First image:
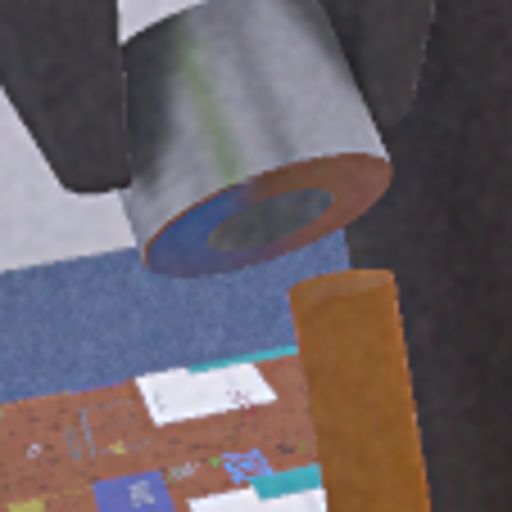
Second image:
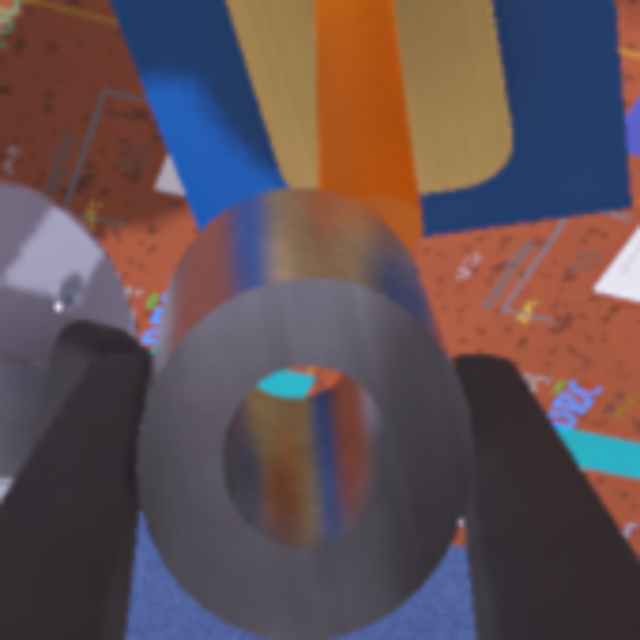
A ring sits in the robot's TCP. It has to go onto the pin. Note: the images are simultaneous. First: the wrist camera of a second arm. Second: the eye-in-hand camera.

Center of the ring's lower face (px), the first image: [269, 220]
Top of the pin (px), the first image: [340, 283]
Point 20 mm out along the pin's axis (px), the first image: [307, 80]
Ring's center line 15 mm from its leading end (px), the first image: [215, 81]
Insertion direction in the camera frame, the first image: [0.15, 0.98, 0.11]
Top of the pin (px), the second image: [370, 229]
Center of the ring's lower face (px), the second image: [295, 326]
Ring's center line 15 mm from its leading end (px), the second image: [304, 434]
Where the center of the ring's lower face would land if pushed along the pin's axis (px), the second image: [296, 242]
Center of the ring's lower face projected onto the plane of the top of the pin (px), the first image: [284, 305]

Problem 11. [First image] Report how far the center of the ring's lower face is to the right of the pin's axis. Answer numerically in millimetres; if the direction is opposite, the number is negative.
-5.6

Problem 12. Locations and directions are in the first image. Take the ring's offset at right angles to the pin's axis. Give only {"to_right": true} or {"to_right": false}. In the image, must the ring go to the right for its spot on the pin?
{"to_right": true}

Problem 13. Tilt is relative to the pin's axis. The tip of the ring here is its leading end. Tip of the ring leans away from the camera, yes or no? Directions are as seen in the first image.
No

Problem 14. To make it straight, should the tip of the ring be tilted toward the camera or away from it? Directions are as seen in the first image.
The tip should be tilted 29° away from the camera.

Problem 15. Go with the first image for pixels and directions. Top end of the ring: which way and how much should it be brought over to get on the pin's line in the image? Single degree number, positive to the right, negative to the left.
12°

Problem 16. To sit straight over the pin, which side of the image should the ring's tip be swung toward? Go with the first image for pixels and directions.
Left

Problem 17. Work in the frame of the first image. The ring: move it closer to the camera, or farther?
Farther

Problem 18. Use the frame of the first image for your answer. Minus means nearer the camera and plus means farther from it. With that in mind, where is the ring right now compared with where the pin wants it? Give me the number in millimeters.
-5.2 mm

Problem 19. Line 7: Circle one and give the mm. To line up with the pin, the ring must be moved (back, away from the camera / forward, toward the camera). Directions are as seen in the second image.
Forward, toward the camera, 1.6 mm

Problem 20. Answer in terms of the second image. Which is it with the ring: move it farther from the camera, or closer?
Move it closer to the camera, 1.6 mm.
